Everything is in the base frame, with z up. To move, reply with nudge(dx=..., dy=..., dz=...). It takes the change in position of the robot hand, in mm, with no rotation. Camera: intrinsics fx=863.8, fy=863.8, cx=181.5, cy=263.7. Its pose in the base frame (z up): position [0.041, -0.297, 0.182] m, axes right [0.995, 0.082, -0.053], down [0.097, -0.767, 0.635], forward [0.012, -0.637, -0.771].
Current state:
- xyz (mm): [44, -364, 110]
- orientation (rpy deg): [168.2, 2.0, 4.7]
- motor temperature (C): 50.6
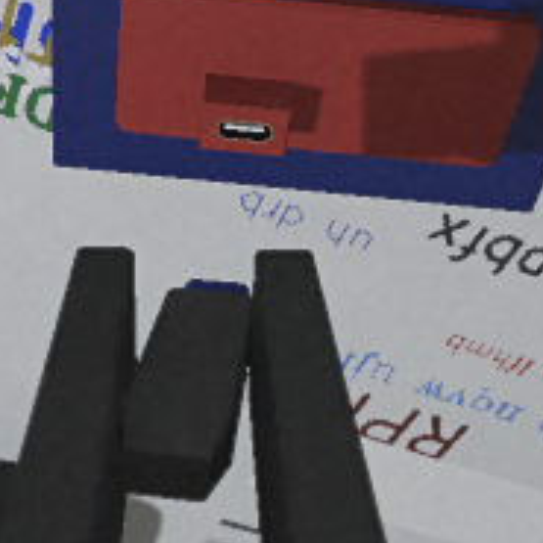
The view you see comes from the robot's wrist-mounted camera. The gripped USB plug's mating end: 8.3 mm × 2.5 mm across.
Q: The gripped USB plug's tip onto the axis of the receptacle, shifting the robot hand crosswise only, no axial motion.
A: nudge(dx=4, dy=-4, dz=0)
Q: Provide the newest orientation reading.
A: [168.2, 2.0, 4.7]
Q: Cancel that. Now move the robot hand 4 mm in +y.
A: nudge(dx=0, dy=4, dz=0)
